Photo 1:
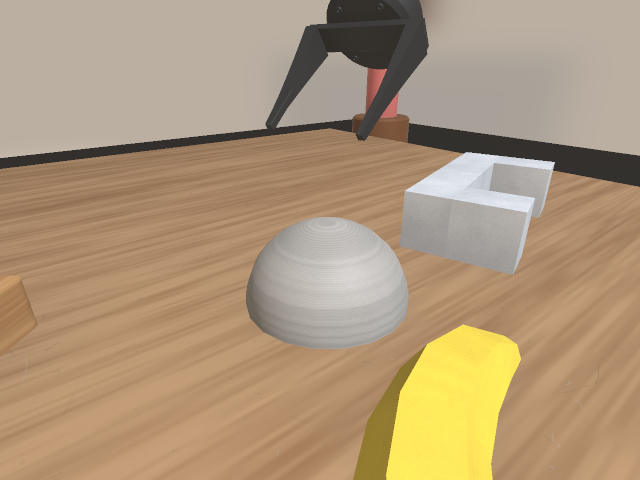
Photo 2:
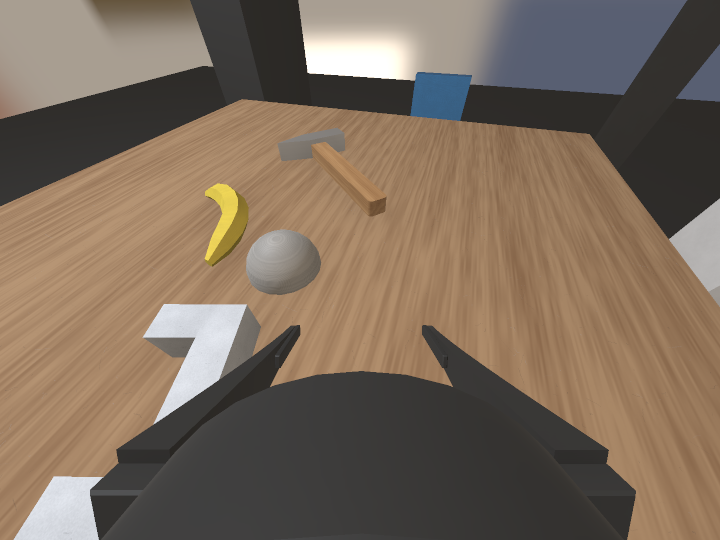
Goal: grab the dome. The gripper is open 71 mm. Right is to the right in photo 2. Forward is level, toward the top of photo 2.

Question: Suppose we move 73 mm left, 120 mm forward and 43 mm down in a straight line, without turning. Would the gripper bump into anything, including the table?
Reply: Yes.
